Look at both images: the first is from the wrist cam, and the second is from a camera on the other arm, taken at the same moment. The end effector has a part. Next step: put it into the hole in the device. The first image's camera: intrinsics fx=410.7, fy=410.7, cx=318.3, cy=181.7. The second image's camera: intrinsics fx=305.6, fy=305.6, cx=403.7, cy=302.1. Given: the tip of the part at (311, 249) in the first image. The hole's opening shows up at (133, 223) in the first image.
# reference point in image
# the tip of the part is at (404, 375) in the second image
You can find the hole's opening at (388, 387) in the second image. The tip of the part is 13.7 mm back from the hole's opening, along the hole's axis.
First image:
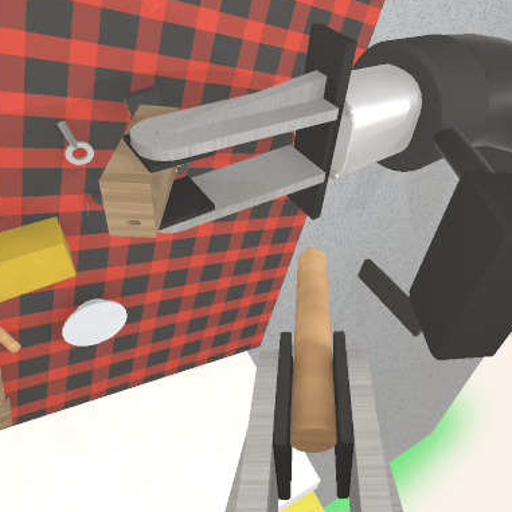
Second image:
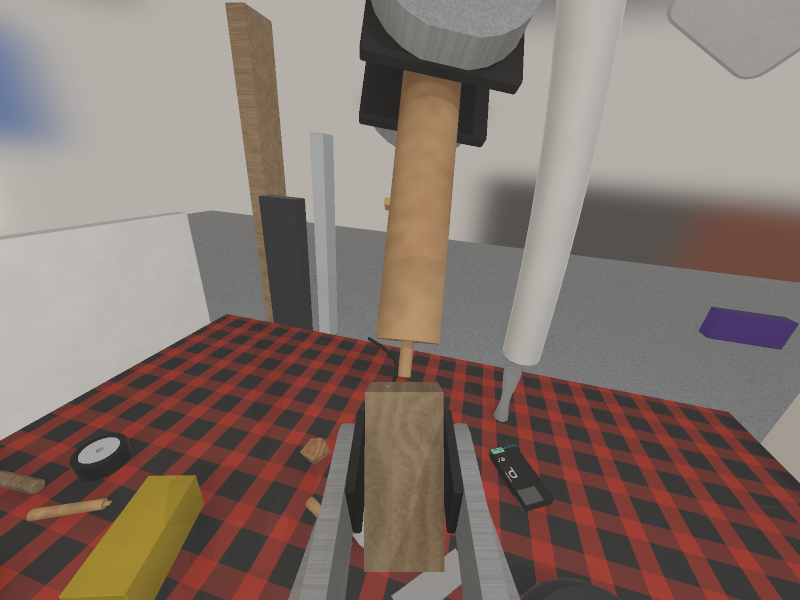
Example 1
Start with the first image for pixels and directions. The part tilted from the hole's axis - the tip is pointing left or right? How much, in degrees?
6 degrees right

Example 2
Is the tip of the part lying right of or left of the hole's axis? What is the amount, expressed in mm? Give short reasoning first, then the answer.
Tip at (311, 249), hole at (133, 223)
Gap along the axis ≈ 13.7 mm
Pushed straight in, it lands at (308, 220)
Its miss has a component of 173.7 px right
Scale that way ≈ 3.03 px/mm
Offset = 173.7 / 3.03 = 57.3 mm
=> 57.3 mm right

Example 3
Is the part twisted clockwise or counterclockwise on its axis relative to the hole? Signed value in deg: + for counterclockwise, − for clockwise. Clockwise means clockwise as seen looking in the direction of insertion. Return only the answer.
-2

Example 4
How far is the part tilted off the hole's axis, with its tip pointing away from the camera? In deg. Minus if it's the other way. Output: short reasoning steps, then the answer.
If it were straight, the part would be seen about 47° from end-on
It's seen about 41° from end-on
Its tail end leans 47 - 41 = 6° closer to the camera, so its tip points farther from the camera
=> +6

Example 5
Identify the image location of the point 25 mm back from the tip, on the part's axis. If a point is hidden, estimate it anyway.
(312, 311)

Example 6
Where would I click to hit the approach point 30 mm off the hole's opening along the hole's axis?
(104, 298)

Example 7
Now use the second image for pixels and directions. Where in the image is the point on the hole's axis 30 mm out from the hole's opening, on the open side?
(388, 293)

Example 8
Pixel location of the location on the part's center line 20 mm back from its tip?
(417, 232)

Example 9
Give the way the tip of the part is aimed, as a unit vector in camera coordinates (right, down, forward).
[-0.10, 0.98, -0.15]

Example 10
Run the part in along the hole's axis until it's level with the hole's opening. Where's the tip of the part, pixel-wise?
(404, 482)

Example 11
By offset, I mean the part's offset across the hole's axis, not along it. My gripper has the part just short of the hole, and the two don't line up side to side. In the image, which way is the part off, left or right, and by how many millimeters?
Right, 3.0 mm

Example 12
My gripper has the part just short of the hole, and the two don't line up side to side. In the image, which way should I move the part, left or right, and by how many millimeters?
Left, 3.0 mm
